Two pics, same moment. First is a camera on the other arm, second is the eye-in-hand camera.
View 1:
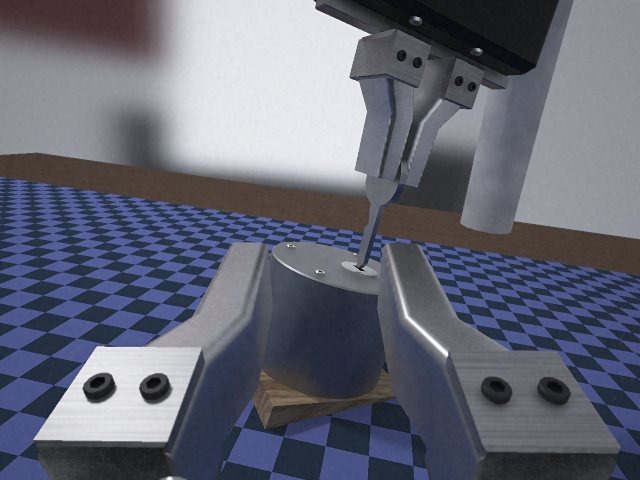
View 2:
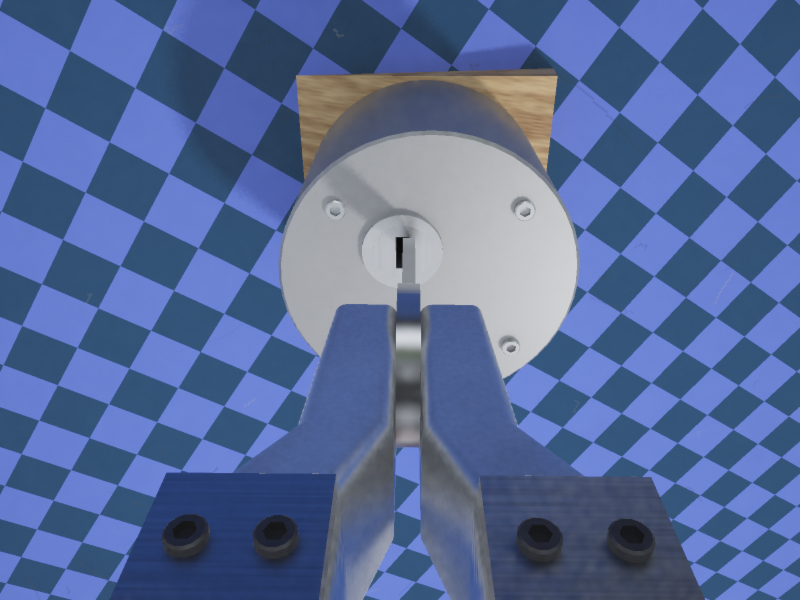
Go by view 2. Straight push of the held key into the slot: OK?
Not yet. Move the held key 2 mm to the left and 2 mm away from the viewer. Then push it straight in.
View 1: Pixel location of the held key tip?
(359, 267)
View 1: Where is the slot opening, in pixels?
(359, 268)
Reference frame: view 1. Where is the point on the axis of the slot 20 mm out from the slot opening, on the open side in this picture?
(370, 230)
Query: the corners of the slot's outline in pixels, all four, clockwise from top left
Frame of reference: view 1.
(352, 265), (357, 265), (365, 271), (360, 271)
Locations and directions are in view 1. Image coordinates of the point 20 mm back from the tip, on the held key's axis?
(370, 228)
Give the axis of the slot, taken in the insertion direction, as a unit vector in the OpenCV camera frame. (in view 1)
[-0.25, 0.94, 0.21]
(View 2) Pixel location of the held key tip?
(409, 247)
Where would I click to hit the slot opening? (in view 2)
(402, 252)
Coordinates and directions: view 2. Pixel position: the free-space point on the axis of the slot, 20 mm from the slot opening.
(401, 296)
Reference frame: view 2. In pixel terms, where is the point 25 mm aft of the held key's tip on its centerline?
(408, 304)
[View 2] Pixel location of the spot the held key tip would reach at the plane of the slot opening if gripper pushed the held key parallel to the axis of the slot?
(409, 244)
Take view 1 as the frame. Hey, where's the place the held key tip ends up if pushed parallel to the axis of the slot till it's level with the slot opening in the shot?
(358, 269)
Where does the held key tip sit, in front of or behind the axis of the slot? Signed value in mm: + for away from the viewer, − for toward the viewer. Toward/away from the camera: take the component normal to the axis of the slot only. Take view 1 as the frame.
-3
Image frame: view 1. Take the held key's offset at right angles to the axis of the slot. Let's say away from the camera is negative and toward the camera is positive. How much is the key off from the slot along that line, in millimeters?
+3 mm
